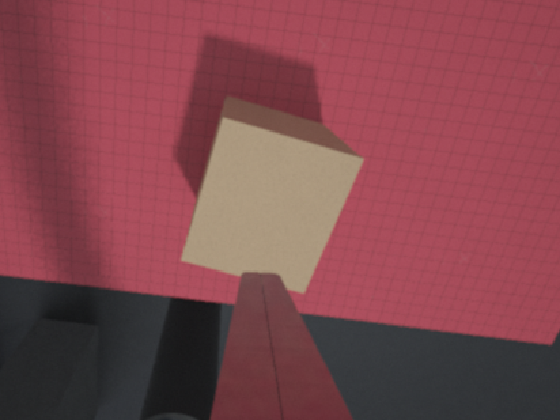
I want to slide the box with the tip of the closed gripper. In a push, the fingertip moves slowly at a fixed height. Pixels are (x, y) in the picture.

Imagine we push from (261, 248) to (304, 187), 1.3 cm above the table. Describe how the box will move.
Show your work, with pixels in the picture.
In the picture, it goes mostly up.
The center of mass is at (261, 183). Projected to the push's height, it's at (258, 168).
The push's line passes right of the center of mass.
Pushing up, right of the center of mass, turns it counterclockwise.
Answer: It slides, and turns counterclockwise by about 35° (seen from above).
